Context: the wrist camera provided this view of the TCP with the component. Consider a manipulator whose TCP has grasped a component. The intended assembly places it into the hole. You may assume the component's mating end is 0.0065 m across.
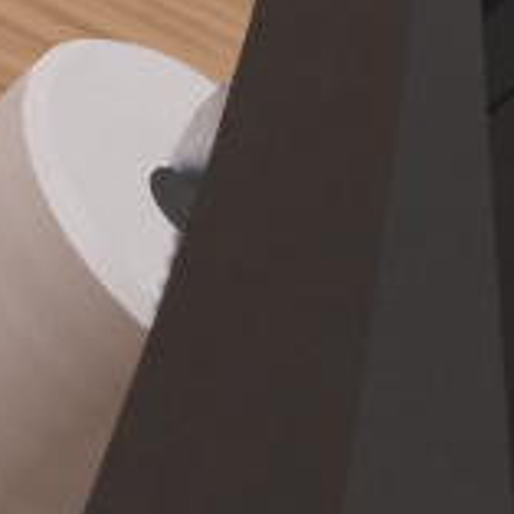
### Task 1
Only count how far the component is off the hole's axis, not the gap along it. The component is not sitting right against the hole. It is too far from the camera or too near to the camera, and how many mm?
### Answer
Too far from the camera, by 4 mm.
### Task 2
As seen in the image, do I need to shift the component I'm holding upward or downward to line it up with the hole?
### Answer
downward
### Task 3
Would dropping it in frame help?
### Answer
Yes
